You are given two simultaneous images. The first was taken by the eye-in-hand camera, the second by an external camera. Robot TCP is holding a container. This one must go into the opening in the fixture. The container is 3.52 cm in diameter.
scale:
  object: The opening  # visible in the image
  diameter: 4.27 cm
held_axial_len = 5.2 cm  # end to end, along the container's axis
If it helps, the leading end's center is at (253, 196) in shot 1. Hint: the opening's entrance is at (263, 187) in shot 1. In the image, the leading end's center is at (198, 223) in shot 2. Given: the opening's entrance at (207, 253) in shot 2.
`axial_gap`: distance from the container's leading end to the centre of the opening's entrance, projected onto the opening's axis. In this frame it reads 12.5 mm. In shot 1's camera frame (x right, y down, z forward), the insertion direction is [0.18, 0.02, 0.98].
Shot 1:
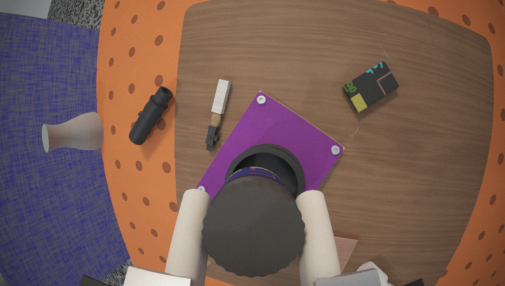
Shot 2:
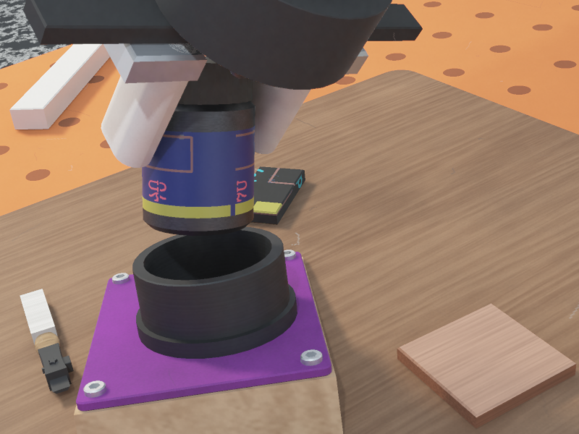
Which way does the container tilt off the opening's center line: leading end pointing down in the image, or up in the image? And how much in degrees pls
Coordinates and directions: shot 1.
0°

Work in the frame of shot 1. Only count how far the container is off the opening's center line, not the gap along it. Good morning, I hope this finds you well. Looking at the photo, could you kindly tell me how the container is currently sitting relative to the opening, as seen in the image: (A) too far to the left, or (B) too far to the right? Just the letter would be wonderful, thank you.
A

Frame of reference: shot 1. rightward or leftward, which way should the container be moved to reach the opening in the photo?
rightward

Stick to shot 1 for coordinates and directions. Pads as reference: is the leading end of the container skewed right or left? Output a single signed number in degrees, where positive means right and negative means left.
0

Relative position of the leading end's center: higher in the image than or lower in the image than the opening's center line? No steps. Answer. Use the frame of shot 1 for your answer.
lower

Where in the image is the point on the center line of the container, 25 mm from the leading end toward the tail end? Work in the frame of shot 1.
(253, 210)

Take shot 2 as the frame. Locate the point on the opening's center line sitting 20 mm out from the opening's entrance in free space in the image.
(198, 196)

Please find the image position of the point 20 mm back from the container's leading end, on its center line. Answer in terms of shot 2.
(198, 161)

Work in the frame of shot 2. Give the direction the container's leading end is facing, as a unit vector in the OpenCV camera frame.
[-0.02, 0.97, 0.23]

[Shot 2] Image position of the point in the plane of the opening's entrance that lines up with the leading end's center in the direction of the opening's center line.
(204, 259)

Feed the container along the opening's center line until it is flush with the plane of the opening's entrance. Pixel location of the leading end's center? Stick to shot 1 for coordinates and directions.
(257, 191)

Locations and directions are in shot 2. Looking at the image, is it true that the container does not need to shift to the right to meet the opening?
No

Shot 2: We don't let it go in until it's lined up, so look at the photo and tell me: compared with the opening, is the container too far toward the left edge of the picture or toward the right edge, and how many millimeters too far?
Toward the left edge, 1.5 mm
